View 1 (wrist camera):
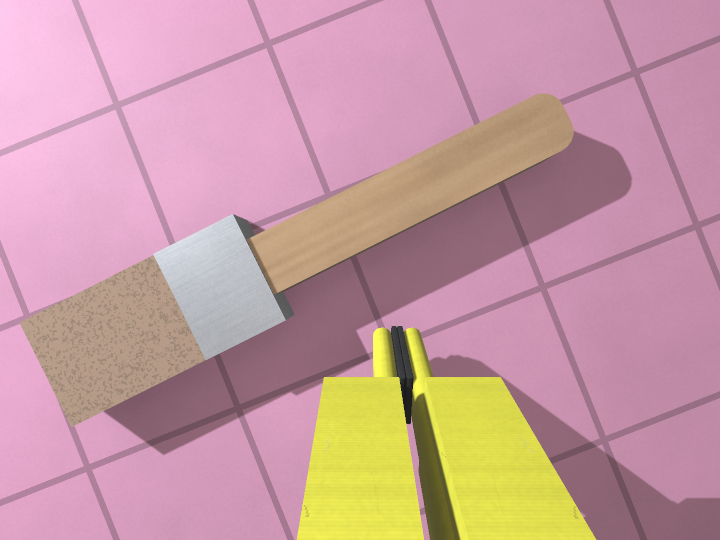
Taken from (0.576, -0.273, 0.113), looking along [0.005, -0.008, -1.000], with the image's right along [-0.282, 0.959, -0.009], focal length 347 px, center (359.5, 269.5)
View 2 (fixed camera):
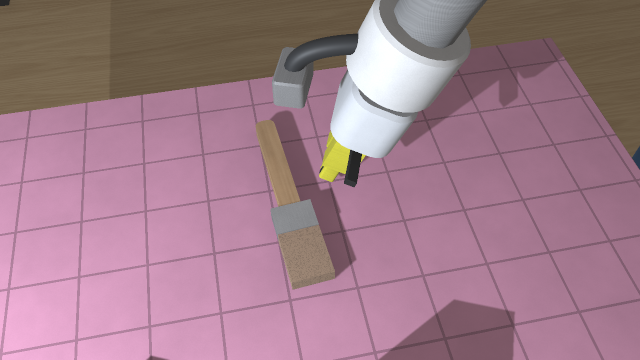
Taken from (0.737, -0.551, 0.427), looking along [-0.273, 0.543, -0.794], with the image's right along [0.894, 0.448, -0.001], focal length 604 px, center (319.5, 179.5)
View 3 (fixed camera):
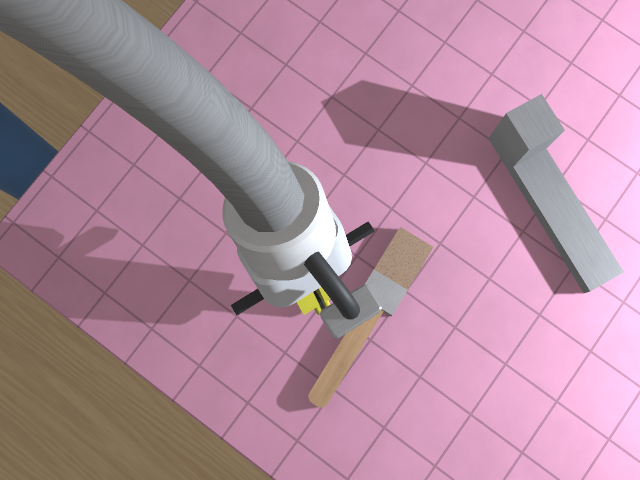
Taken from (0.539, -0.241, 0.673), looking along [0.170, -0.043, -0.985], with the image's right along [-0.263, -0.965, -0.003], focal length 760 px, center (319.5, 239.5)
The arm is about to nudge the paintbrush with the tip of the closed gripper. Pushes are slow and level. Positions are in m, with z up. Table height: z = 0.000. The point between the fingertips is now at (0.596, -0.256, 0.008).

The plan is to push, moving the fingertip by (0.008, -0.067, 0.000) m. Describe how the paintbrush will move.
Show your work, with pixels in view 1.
The push goes from (396, 345) to (179, 309).
In view 1, it goes mostly left.
The center of mass is at (273, 263).
The push's line passes below the center of mass.
Pushing left, below the center of mass, turns it clockwise.
Answer: It slides, and turns clockwise by about 15° (seen from above).

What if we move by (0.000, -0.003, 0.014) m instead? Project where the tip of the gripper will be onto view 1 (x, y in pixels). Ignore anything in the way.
(389, 352)
